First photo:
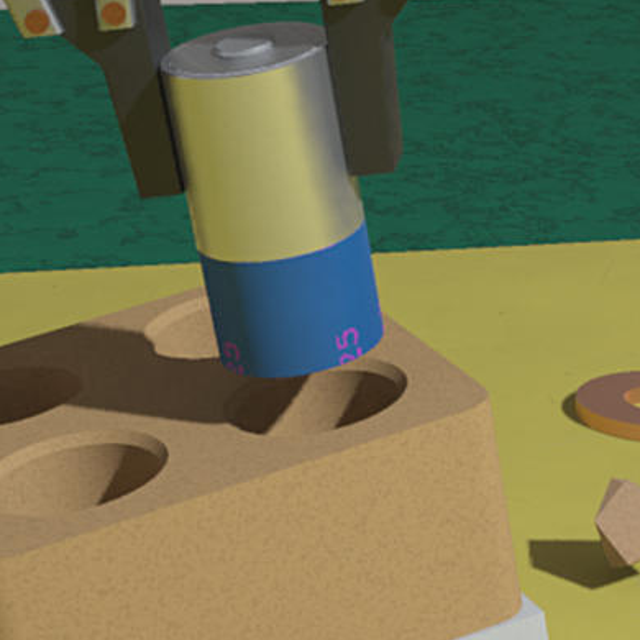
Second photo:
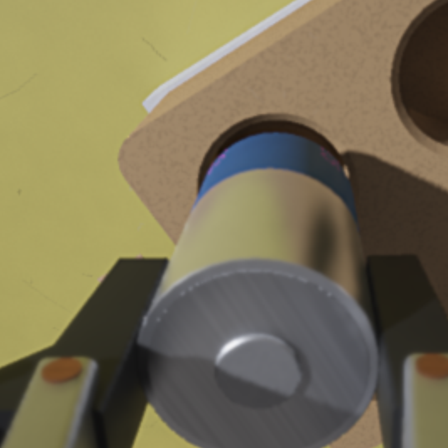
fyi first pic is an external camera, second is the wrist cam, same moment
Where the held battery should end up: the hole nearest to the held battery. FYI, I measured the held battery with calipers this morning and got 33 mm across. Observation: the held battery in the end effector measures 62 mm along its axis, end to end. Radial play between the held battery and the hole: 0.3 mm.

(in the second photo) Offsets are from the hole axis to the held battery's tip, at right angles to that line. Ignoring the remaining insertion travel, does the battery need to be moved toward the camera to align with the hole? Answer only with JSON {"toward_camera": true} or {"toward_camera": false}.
{"toward_camera": false}
